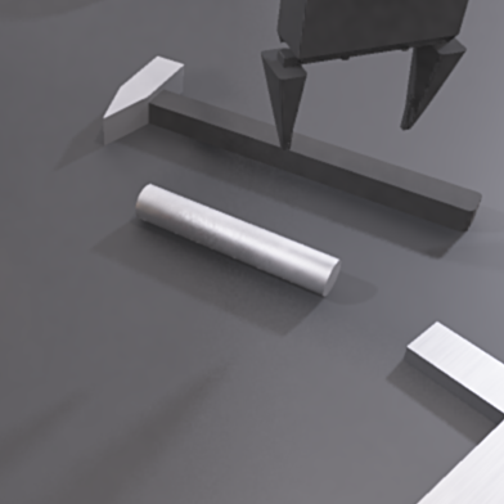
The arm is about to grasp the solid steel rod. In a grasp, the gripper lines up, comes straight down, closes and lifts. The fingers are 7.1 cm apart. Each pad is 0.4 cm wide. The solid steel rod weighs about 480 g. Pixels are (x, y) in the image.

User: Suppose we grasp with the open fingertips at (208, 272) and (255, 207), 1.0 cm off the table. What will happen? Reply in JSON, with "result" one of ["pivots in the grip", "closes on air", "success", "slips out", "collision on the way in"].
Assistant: {"result": "success"}
